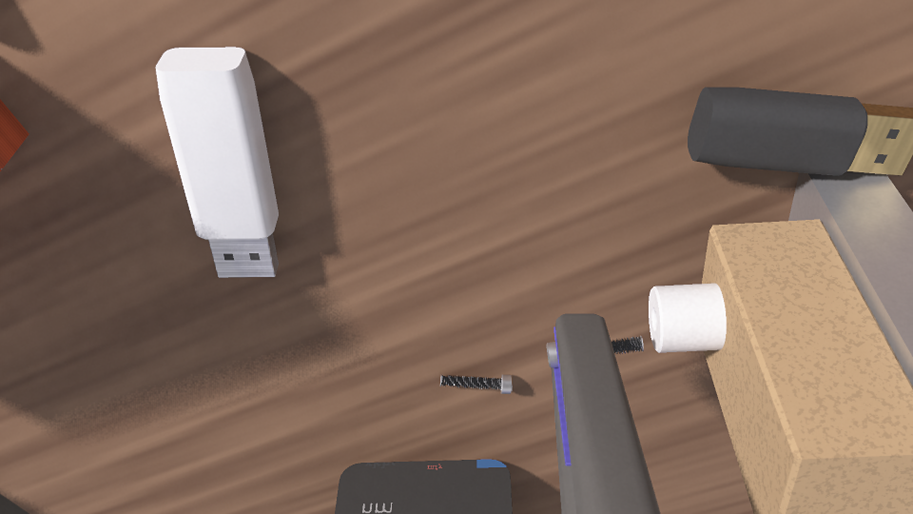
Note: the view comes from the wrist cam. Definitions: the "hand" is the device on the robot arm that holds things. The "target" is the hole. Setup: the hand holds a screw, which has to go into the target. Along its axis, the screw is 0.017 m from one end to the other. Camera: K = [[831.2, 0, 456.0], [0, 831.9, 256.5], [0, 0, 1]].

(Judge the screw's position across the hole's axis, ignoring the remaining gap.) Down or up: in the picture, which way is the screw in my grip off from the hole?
down

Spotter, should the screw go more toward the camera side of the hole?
No

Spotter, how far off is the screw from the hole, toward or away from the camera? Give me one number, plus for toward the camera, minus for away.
+2 mm

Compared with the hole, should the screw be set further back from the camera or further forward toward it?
Further back

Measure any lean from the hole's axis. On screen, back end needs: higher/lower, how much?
Higher, 5°

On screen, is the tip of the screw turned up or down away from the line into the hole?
up
